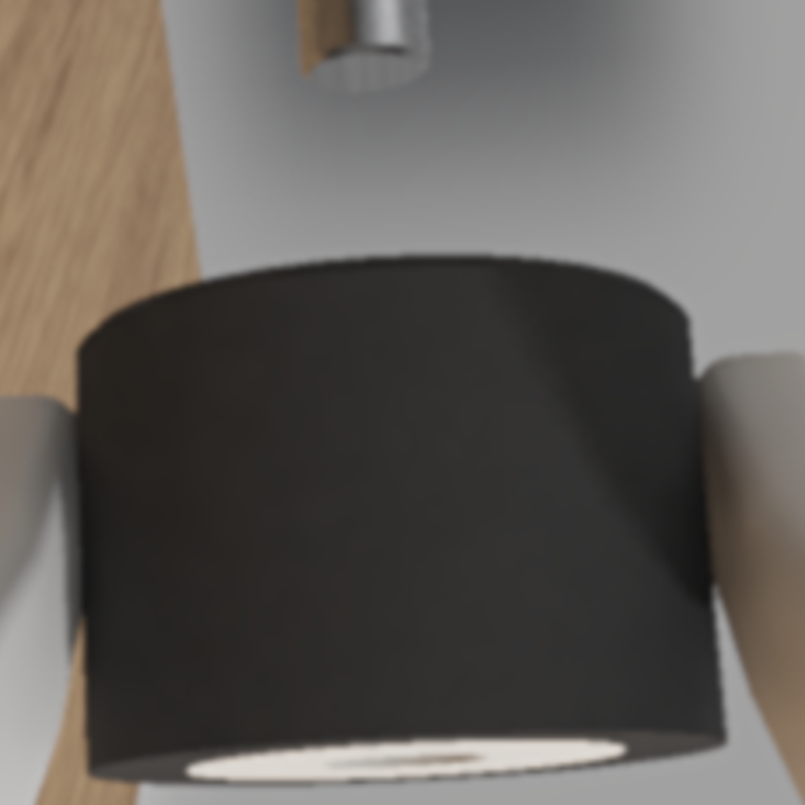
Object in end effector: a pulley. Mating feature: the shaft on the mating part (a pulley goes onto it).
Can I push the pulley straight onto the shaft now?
Yes. It's lined up and straight, so slide it straight on.
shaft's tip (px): (365, 73)
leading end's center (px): (380, 331)
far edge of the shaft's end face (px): (366, 94)
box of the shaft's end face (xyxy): [301, 50, 429, 94]
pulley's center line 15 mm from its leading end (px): (398, 638)
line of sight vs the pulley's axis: 76°
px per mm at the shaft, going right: 19.9
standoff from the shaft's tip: 13.4 mm
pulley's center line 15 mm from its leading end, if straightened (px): (398, 638)
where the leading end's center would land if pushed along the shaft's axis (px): (365, 73)
